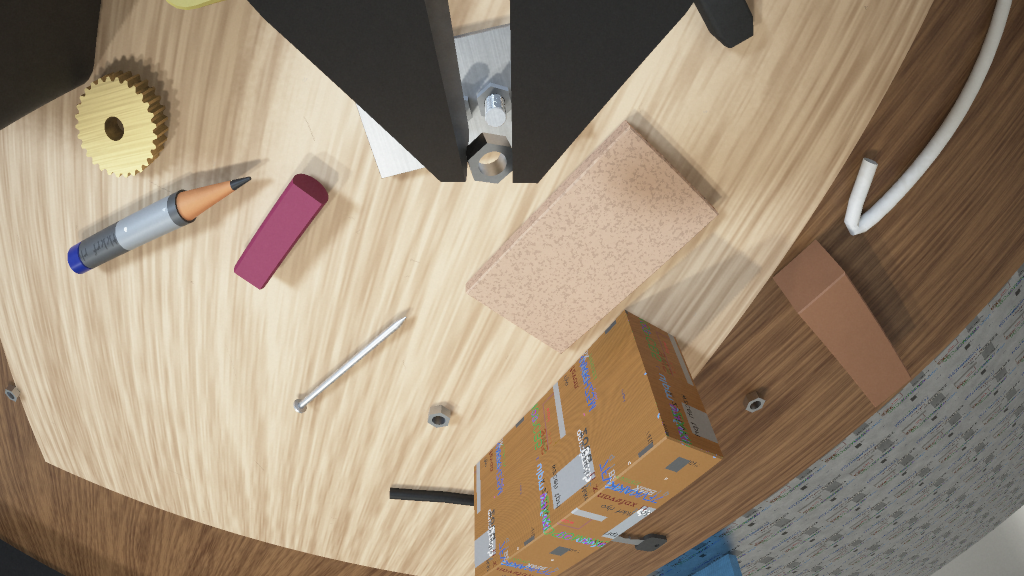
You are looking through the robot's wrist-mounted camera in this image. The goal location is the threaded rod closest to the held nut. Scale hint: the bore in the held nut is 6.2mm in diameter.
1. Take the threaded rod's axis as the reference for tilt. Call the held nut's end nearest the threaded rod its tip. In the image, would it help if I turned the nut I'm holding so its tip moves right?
Yes
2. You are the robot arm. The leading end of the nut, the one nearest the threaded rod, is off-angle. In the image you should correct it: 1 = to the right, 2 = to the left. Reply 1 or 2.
1
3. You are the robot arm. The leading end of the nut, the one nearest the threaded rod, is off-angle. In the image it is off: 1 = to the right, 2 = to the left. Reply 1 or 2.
2
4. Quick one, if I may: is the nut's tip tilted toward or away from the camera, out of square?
Toward
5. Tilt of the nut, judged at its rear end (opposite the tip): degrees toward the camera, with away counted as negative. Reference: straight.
-11°
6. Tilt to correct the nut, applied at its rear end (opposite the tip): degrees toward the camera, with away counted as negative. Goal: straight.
11°
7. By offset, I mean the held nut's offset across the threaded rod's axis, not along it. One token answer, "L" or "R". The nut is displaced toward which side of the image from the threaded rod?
L
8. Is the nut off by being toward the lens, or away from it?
Toward the lens, 1.0 mm.
